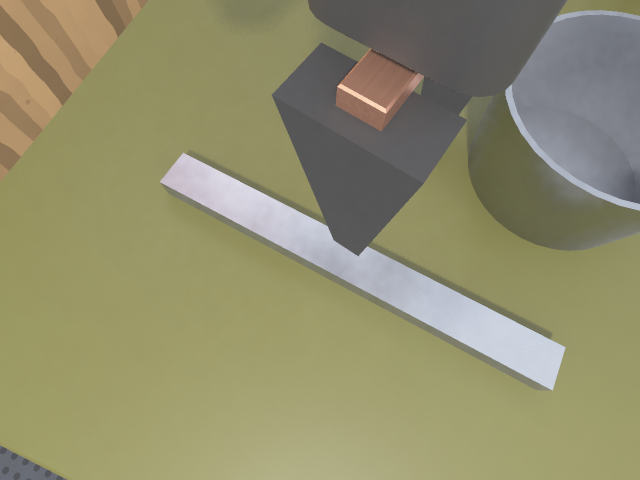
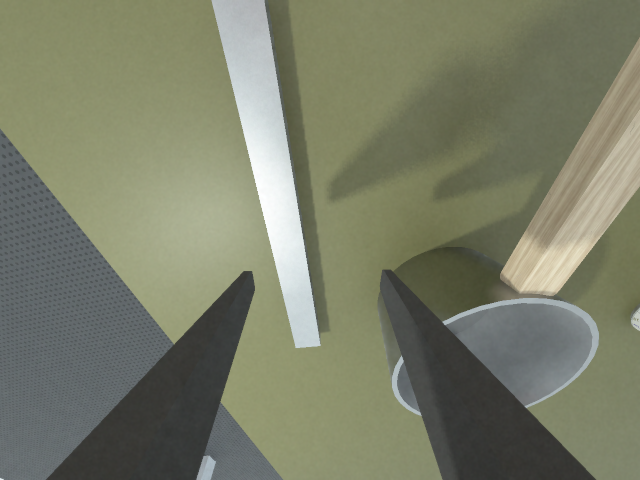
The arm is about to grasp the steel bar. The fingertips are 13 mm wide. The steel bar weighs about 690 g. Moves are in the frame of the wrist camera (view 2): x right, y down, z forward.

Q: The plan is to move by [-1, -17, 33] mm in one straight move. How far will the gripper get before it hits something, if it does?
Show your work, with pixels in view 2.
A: Path of the gripper's tip: [317, 278] to [317, 244]
Height above the table: 65 mm to 29 mm
Nothing is in the way.
Answer: All the way
